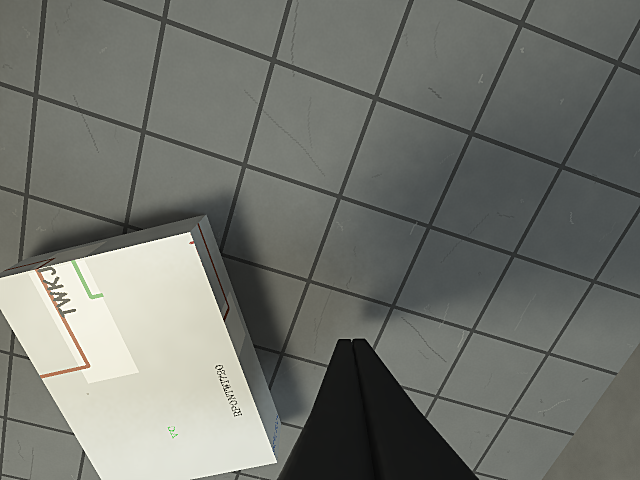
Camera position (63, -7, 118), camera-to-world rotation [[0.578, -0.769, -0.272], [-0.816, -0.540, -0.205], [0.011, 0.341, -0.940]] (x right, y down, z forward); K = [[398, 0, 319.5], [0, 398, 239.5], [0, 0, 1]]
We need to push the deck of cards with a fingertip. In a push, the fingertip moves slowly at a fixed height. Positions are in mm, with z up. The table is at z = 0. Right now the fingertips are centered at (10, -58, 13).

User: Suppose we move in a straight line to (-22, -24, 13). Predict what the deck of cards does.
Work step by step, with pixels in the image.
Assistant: The push goes from (351, 347) to (204, 365).
In the image, it goes mostly left.
The center of mass is at (155, 363). Projected to the push's height, it's at (150, 371).
The push's line passes through the center of mass.
Pushing left, through the center of mass, slides it with almost no turn.
Answer: It slides along with almost no turn.
